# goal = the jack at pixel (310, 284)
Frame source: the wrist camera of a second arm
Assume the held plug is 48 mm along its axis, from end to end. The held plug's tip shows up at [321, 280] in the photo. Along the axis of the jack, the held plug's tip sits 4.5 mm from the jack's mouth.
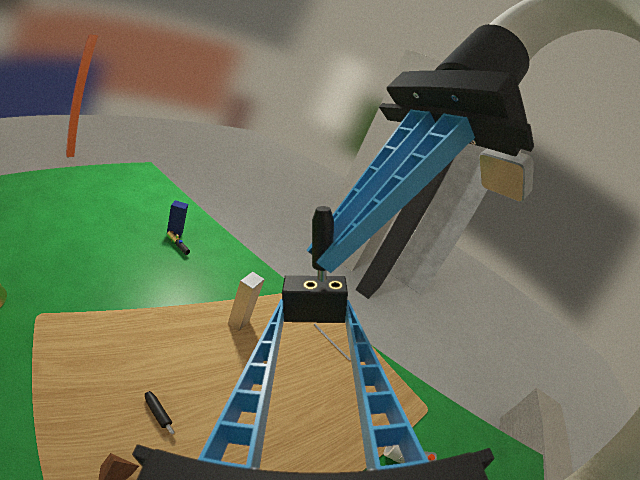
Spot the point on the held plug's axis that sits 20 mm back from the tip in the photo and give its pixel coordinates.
[322, 252]
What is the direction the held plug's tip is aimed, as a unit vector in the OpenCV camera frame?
[-0.01, 0.89, 0.46]
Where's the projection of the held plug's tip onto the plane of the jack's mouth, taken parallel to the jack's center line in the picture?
[321, 285]
